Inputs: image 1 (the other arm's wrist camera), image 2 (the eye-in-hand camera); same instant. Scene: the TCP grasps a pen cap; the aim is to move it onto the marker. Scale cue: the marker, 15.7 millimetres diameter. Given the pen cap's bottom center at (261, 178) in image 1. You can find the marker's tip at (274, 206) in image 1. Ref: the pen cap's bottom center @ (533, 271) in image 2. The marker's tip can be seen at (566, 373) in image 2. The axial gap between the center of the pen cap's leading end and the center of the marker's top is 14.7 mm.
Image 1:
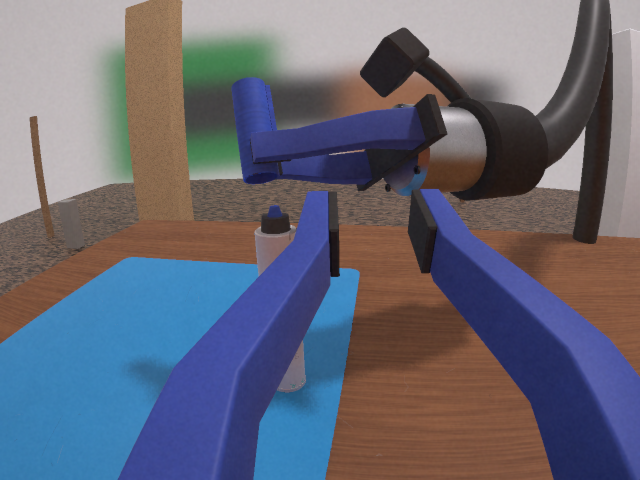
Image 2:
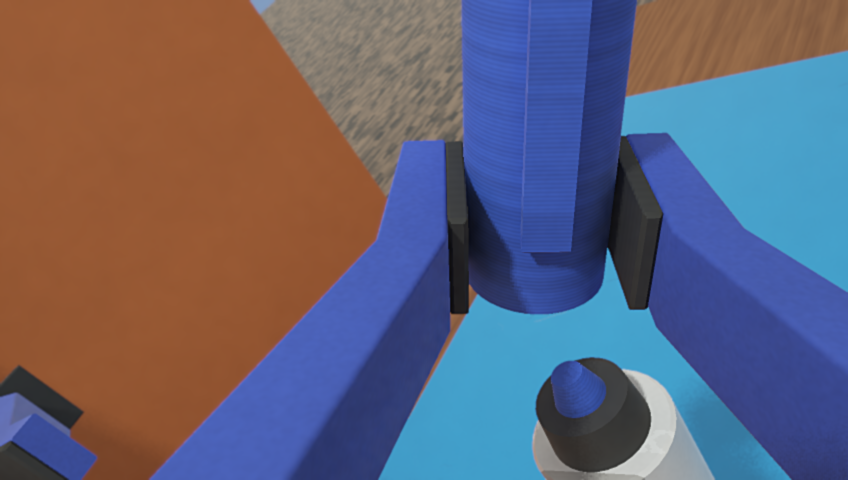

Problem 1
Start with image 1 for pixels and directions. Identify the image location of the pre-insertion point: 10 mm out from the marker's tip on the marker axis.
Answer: (273, 187)

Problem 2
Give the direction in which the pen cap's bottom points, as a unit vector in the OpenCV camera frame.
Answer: [0.19, 0.98, -0.11]

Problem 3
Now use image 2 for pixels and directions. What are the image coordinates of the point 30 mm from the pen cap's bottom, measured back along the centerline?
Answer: (544, 60)

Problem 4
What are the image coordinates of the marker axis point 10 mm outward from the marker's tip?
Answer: (536, 326)

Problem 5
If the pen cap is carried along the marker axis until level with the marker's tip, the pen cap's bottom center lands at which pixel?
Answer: (575, 341)

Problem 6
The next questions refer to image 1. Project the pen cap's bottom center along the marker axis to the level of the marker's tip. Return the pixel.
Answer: (263, 206)

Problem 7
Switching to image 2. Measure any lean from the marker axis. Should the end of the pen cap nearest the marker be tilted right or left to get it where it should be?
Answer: right

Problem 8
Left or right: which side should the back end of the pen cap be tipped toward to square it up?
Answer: Left

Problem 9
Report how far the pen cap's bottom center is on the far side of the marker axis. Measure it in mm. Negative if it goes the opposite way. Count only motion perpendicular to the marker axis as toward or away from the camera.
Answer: 4.6

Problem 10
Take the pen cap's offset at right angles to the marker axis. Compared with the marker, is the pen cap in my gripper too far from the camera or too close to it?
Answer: It's too far from the camera.

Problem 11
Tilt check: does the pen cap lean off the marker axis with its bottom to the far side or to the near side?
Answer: far side

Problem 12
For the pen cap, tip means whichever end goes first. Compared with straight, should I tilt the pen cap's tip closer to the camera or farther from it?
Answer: Closer to the camera.

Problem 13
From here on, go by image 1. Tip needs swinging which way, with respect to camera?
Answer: Away from the camera.
